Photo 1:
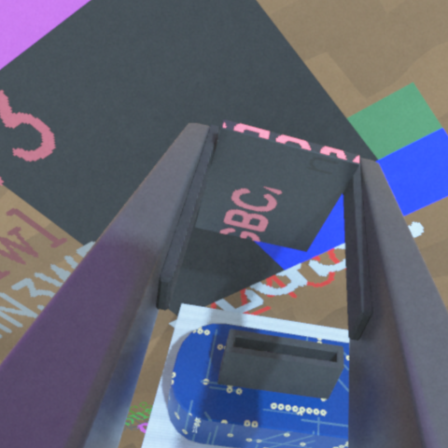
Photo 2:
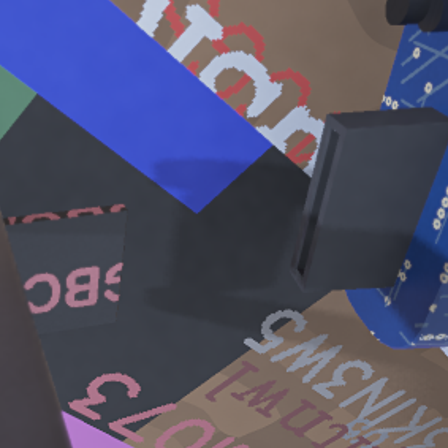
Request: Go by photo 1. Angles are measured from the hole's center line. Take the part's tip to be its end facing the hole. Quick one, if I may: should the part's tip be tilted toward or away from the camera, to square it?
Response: Toward
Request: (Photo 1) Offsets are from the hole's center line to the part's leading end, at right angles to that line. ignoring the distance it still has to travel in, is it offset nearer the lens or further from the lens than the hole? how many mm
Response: further from the lens, 4.4 mm
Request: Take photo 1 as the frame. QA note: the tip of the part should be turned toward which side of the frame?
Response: Right
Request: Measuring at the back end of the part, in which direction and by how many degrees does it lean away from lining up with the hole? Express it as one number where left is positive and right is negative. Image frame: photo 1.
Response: -6°
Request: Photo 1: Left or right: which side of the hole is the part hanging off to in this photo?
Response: left
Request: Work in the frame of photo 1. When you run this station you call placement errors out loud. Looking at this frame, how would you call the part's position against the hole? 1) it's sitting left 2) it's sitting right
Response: 1
